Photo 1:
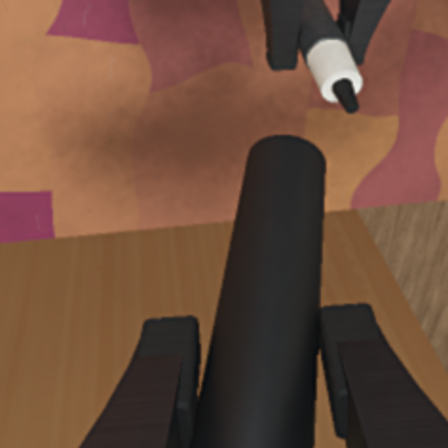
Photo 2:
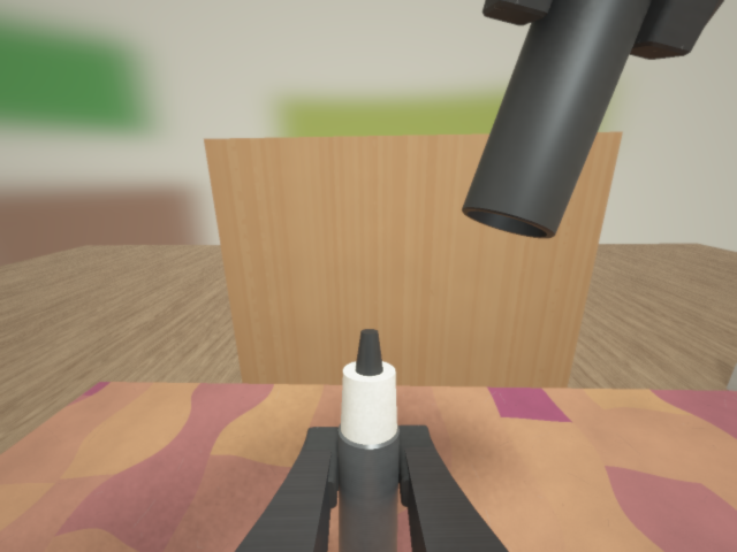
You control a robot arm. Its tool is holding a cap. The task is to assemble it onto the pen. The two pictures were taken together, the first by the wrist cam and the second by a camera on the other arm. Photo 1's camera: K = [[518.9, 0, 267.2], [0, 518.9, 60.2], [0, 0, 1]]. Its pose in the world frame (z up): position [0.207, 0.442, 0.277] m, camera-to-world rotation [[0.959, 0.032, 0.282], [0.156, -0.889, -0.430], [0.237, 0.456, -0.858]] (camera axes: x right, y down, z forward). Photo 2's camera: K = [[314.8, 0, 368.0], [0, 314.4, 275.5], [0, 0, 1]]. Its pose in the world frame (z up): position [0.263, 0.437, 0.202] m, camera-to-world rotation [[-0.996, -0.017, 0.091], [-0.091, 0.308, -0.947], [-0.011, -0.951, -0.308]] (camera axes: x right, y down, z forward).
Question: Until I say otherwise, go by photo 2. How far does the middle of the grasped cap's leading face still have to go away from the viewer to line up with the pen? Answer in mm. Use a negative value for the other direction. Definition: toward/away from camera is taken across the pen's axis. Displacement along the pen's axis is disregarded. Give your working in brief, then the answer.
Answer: Photo 2: leading end at (505, 224), pen at (369, 331)
Photo 1: leading end at (286, 161), pen at (352, 108)
Let g be the gap along the axis, d the offset away from photo 2's camera, and s the offset to the right in photo 2
s ≈ 26.5 mm
In photo 2 it looks 19.9 mm out along the axis: 0.96 g + 0.29 d - 0.06 s = 19.9
In photo 1 it looks -17.5 mm across the axis (right is positive): -0.66 d - 0.75 s = -17.5
Solving: g = 23.5 mm, d = -3.6 mm
Answer: 3.6
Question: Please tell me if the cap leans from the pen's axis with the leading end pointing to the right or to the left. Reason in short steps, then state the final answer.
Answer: Leading end at (505, 224)
30 mm back along its center line: (568, 62)
If it were straight, that would be at (515, 51)
The difference has a component of 58.1 px to the right
At about 6.2 px/mm, that's 58.1 / 6.2 = 9.4 mm
Its back end leans asin(9.4 / 30) = 18° that way, so its leading end points to the left
Answer: Left
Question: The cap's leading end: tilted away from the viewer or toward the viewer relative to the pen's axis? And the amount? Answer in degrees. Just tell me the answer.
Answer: 4° toward
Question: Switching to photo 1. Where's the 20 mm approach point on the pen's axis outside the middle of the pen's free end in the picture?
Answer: (379, 166)
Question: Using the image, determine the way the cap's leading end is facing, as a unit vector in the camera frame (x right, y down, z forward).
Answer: [0.12, -0.60, 0.79]
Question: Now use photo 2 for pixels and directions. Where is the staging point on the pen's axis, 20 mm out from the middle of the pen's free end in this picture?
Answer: (370, 241)
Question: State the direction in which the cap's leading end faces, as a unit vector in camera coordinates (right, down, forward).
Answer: [-0.33, 0.94, 0.11]
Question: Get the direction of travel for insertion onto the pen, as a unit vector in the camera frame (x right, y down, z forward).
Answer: [-0.01, 0.99, 0.12]
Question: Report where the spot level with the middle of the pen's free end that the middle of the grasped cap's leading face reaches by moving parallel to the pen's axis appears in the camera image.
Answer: (498, 345)
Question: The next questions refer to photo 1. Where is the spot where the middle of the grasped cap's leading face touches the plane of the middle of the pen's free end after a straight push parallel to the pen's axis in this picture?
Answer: (264, 89)
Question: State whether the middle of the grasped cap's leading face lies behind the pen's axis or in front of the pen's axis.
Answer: In front
